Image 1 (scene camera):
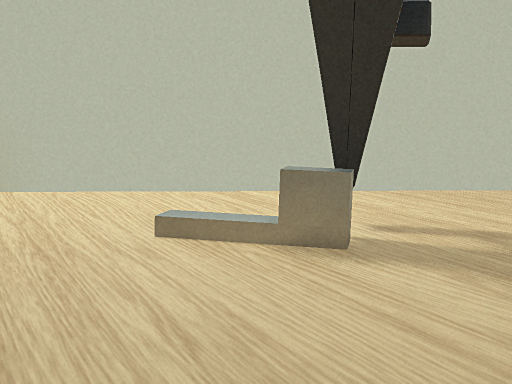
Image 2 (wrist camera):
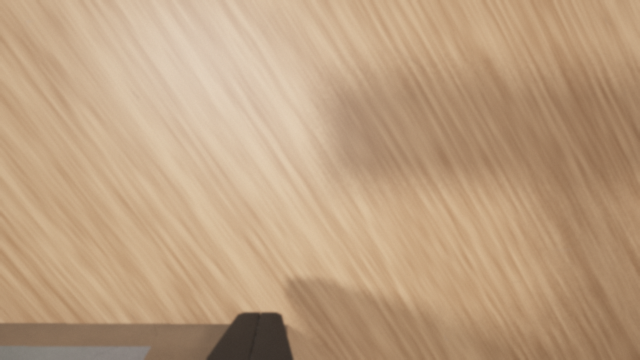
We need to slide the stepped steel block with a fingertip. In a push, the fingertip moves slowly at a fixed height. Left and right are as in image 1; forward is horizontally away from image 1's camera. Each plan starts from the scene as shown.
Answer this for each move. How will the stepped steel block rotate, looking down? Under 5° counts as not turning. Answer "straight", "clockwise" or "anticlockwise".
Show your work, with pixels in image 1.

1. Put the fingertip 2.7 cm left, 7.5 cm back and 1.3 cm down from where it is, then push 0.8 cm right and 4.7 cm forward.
Center of mass: (283, 213)
Path: (306, 228) to (316, 215)
Looking along the push, its line passes 1.7 cm right of the center of mass.
Pushing on the right turns it counterclockwise.
Answer: anticlockwise

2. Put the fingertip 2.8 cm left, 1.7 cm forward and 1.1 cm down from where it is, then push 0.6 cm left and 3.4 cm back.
Center of mass: (283, 213)
Path: (293, 202) to (285, 209)
The line of the push goes through the center of mass.
That leaves almost no lever to turn it.
Answer: straight
